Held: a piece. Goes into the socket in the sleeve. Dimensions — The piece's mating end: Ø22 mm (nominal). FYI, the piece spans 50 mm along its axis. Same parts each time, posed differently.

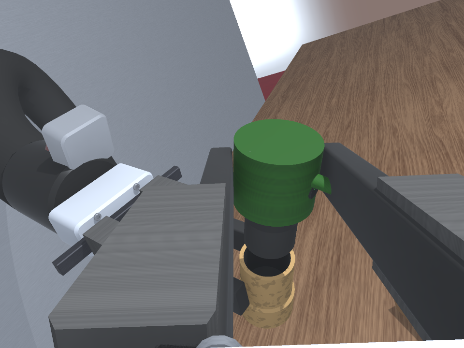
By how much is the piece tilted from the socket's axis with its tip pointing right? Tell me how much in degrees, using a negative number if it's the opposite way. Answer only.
-3
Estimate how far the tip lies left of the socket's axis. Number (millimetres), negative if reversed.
-1
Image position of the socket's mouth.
[267, 256]
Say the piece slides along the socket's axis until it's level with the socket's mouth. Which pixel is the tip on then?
[268, 268]
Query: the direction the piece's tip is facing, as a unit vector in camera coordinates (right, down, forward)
[-0.01, 0.82, 0.58]

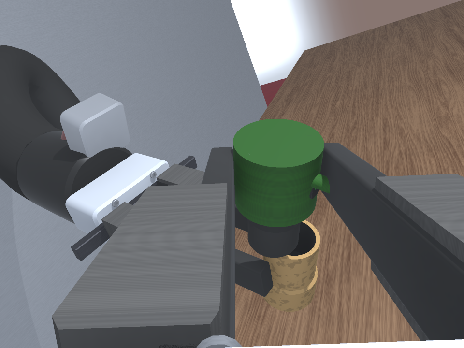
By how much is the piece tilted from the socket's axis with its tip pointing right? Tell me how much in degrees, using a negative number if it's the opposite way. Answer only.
0
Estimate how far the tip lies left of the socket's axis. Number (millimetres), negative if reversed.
8
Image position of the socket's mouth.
[291, 236]
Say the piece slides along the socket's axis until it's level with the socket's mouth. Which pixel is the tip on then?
[272, 257]
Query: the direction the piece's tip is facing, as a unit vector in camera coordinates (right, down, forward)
[0.03, 0.80, 0.60]

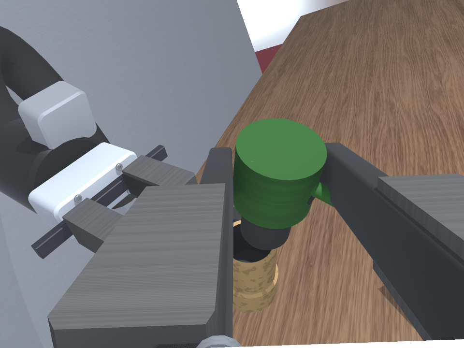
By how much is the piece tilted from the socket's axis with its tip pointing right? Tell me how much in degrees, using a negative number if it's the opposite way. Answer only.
-6
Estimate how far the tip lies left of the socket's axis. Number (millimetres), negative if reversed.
-7
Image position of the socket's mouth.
[248, 241]
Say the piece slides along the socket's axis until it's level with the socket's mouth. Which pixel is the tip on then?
[264, 241]
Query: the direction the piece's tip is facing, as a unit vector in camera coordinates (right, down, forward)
[-0.06, 0.69, 0.72]

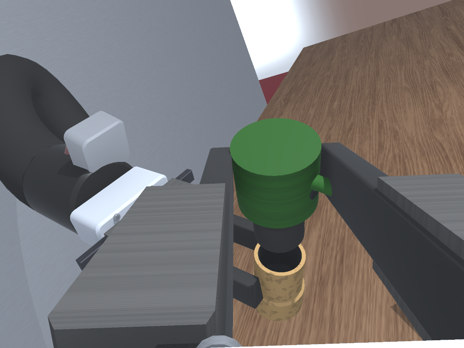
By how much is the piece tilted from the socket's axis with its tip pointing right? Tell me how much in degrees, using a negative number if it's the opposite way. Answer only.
4
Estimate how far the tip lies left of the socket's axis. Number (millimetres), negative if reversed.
1
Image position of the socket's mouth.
[279, 253]
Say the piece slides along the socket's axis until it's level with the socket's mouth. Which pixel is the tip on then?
[276, 274]
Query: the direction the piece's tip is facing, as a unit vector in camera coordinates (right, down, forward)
[0.11, 0.73, 0.68]

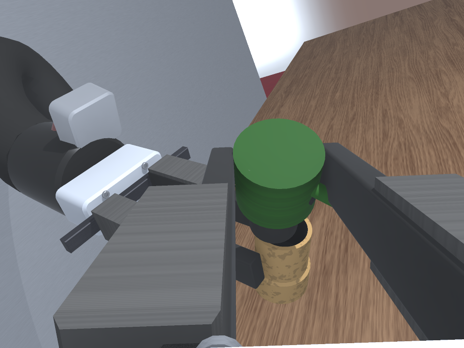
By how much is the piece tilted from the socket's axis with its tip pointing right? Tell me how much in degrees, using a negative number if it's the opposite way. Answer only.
-1
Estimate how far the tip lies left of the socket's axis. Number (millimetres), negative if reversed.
5
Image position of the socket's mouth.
[283, 227]
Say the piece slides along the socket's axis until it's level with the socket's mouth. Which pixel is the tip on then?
[272, 230]
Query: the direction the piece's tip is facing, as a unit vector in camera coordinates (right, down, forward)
[0.05, 0.60, 0.80]

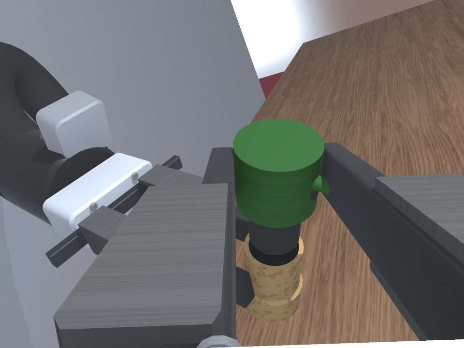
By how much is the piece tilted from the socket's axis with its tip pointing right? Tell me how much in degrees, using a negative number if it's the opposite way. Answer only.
0
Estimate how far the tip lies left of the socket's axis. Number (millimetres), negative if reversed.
0
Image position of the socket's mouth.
[273, 245]
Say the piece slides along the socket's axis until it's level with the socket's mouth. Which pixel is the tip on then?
[273, 245]
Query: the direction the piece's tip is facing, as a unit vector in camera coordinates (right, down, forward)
[0.04, 0.76, 0.65]

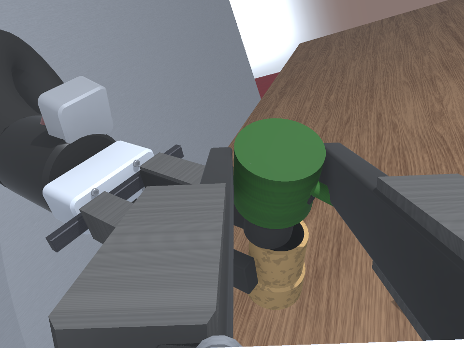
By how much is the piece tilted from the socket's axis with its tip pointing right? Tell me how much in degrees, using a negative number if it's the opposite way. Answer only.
-3
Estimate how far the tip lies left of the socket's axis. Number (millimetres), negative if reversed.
5
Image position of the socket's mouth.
[278, 231]
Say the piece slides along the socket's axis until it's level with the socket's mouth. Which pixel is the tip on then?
[267, 231]
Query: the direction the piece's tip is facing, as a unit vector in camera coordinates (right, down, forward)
[-0.02, 0.68, 0.74]

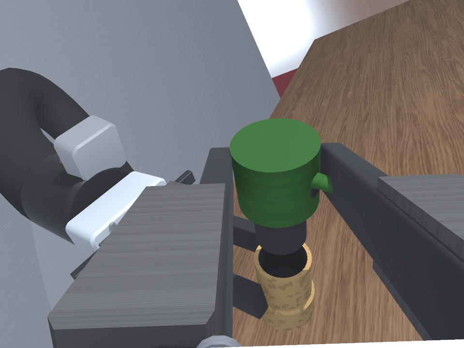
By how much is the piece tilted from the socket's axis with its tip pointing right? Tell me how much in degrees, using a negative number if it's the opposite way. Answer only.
0
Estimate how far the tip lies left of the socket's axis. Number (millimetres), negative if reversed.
0
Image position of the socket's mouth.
[282, 257]
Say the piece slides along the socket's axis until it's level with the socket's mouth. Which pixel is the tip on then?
[282, 257]
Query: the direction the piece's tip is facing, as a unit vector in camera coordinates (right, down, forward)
[0.13, 0.76, 0.64]
